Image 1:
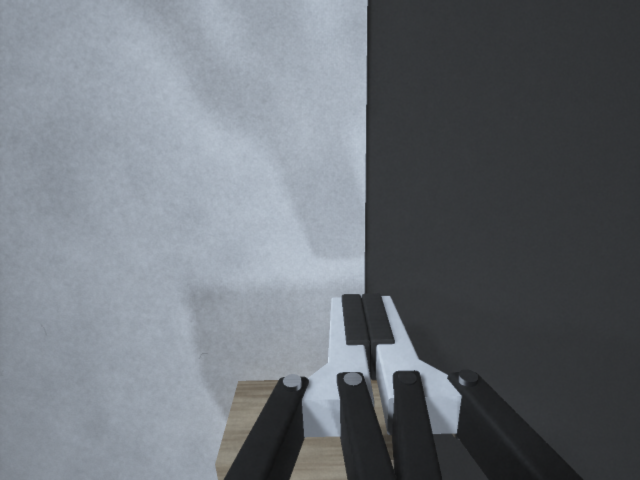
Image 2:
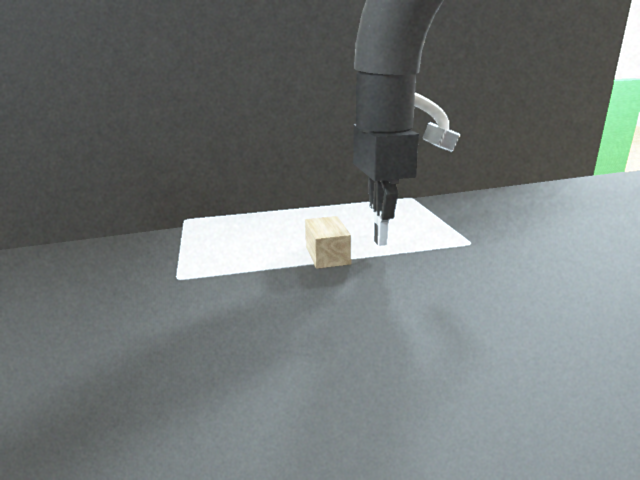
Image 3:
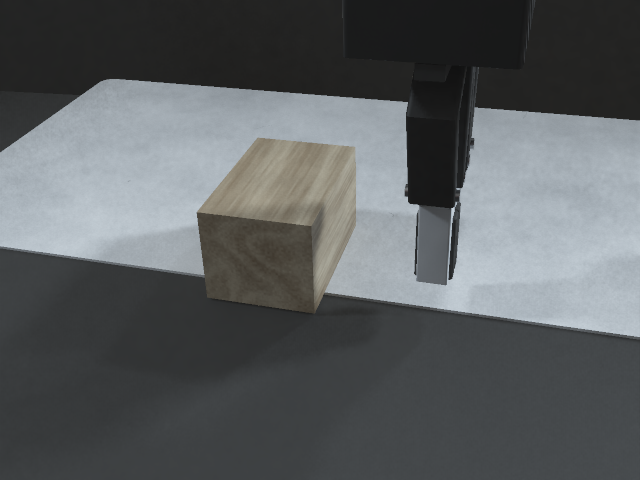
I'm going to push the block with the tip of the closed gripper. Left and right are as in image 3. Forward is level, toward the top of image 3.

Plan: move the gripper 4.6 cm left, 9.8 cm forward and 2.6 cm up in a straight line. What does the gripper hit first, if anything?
The block
